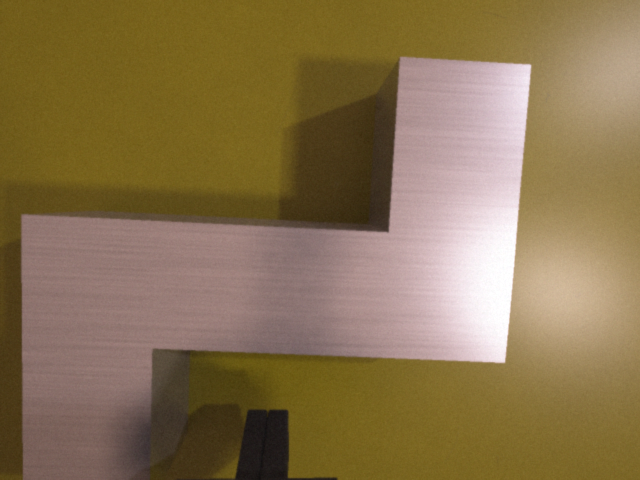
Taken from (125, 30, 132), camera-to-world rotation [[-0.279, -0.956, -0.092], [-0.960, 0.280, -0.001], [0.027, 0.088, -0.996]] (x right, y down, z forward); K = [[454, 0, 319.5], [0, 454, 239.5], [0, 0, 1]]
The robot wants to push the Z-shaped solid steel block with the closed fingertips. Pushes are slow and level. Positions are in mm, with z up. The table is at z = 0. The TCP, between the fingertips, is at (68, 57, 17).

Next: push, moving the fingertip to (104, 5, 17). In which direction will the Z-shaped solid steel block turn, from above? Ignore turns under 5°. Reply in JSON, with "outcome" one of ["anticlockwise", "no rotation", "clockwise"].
{"outcome": "anticlockwise"}
